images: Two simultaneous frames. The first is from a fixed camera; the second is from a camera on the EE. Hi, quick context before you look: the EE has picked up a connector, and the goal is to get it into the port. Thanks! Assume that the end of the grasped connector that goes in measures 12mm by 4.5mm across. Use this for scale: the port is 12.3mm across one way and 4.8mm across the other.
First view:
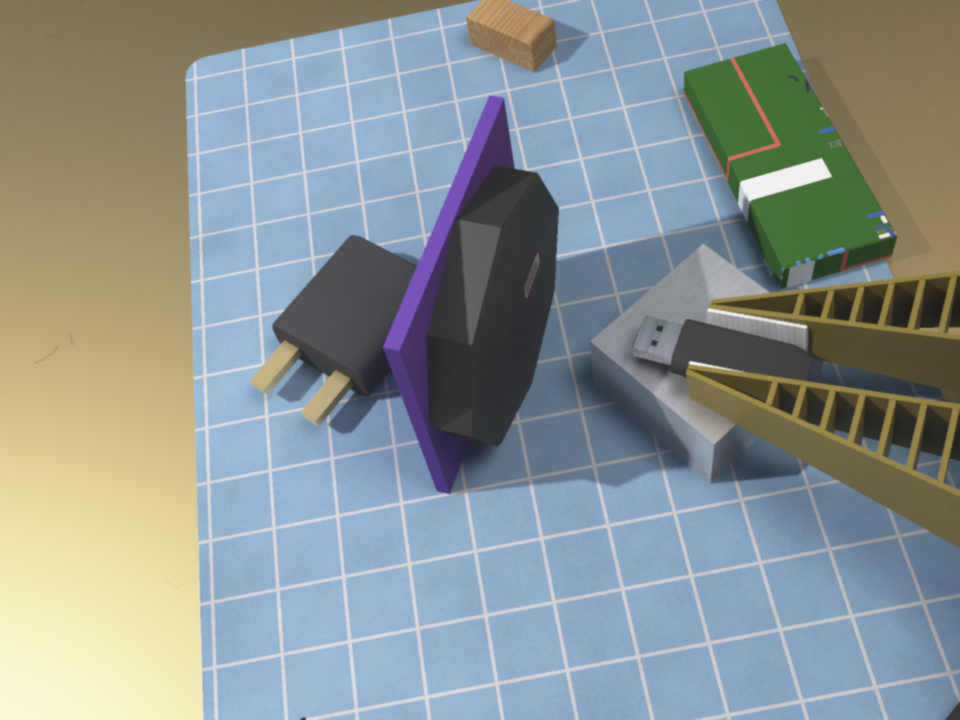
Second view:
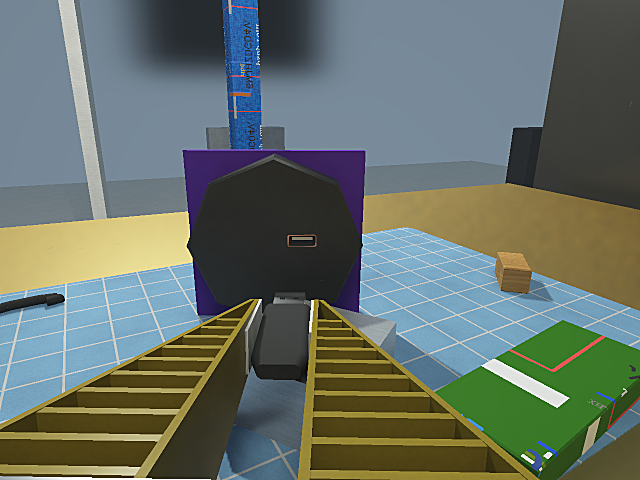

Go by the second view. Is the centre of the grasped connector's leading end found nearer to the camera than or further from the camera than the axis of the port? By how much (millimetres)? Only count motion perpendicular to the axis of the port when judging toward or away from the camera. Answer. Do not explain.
Further, 13.2 mm
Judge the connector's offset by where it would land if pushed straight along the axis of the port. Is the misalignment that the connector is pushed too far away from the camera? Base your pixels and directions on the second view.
Yes
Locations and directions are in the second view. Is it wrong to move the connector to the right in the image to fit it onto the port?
No
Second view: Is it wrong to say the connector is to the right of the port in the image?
Yes
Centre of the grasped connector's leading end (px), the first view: [638, 335]
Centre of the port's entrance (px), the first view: [531, 275]
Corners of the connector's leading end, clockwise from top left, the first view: [644, 314], [644, 323], [632, 355], [632, 347]
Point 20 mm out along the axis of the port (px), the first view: [597, 288]
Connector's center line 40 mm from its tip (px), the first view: [773, 369]
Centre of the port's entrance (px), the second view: [302, 240]
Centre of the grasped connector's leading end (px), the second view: [290, 297]
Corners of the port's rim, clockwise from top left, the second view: [288, 236], [315, 235], [315, 245], [288, 245]
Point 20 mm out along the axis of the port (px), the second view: [302, 255]
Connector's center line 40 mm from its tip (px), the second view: [281, 353]
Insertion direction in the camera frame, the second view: [-0.04, -0.31, 0.95]
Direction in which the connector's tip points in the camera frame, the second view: [0.00, -0.31, 0.95]
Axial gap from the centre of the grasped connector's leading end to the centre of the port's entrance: 33.2 mm
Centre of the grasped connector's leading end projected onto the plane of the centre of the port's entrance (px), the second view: [292, 267]
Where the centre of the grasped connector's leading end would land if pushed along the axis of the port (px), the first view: [531, 313]
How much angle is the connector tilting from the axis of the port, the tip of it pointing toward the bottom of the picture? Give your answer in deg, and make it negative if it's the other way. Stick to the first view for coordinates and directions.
-2
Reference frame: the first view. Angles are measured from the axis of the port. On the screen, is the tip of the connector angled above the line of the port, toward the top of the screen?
Yes
